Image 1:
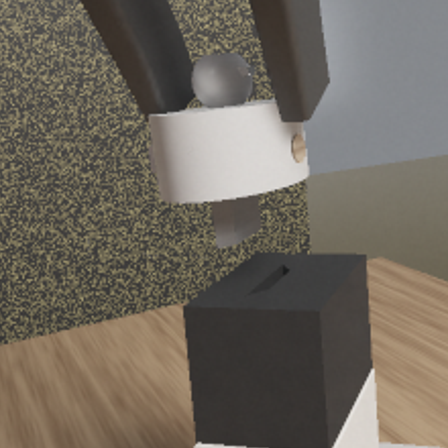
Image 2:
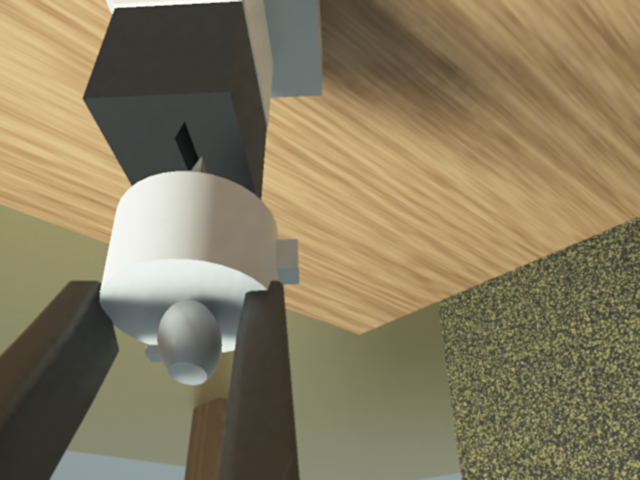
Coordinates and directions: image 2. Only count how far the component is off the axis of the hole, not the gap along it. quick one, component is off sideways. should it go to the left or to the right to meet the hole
to the left

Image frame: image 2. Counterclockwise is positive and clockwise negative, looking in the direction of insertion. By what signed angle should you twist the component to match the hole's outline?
+3°

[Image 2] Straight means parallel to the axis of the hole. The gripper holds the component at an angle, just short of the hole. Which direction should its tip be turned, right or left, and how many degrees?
Right, 3 degrees

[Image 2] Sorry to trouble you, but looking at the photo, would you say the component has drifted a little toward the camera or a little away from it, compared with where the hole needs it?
toward
